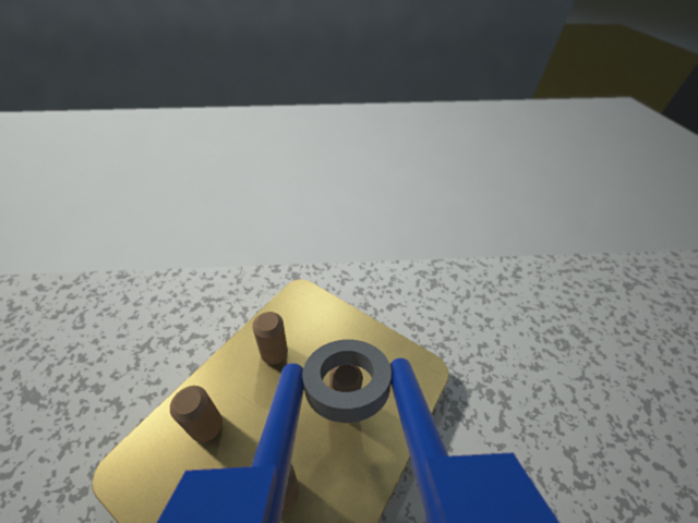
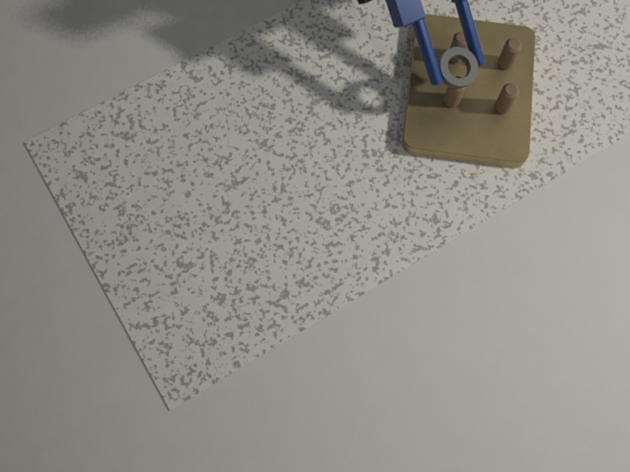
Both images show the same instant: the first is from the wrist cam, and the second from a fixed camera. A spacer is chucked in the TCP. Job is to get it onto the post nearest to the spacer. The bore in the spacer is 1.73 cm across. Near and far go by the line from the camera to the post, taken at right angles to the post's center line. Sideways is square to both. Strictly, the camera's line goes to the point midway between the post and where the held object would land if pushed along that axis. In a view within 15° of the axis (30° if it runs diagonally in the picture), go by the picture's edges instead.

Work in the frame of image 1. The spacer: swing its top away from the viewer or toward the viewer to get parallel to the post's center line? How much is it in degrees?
toward, 17°

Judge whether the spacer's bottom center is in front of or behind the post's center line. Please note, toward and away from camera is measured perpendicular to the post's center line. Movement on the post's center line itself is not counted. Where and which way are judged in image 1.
in front

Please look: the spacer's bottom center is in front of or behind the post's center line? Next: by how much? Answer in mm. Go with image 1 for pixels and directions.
in front, 6.7 mm
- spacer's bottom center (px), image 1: [347, 384]
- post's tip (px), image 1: [346, 375]
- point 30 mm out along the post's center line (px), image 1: [351, 331]
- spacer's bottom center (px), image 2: [455, 69]
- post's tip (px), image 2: [458, 82]
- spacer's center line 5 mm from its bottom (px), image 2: [458, 67]
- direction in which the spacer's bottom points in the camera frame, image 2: [-0.21, 0.09, 0.97]
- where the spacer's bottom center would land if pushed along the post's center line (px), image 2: [453, 75]
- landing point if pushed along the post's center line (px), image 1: [346, 393]
